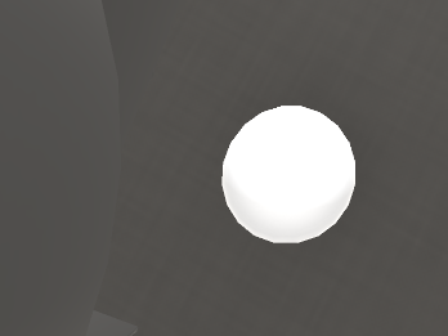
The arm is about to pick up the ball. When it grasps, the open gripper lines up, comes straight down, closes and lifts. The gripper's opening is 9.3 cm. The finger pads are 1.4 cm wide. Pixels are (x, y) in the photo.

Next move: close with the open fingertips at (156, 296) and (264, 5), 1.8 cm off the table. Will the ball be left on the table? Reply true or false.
true
